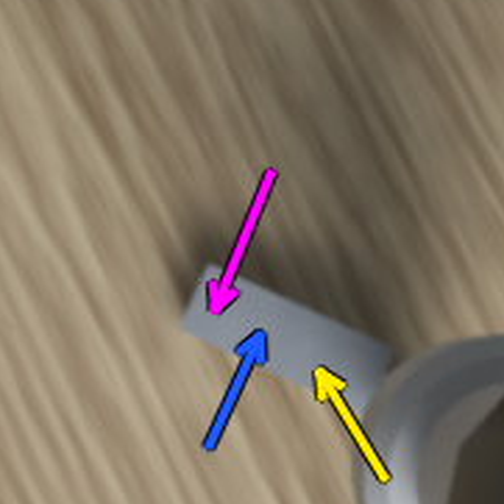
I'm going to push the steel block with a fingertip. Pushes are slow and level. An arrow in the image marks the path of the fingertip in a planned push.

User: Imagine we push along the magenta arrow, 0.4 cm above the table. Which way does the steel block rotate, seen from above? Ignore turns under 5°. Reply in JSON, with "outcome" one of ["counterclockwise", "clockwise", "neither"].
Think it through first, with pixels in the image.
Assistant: The push goes from [271, 173] to [215, 308].
In the image, it goes mostly down.
The center of mass is at [285, 339].
The push's line passes left of the center of mass.
Pushing down, left of the center of mass, turns it counterclockwise.
Answer: {"outcome": "counterclockwise"}
